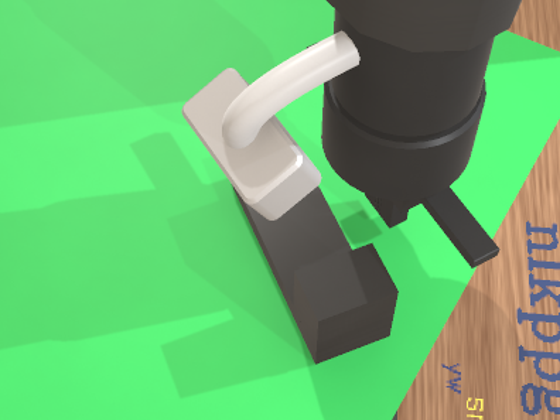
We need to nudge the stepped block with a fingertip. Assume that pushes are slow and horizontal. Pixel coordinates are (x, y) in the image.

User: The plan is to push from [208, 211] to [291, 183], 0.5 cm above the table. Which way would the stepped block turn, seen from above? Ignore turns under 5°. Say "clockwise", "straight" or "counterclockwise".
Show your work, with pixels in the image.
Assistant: In the image, it goes mostly right.
The center of mass is at [320, 268]. Projected to the push's height, it's at [320, 278].
The push's line passes above the center of mass.
Pushing right, above the center of mass, turns it clockwise.
Answer: clockwise
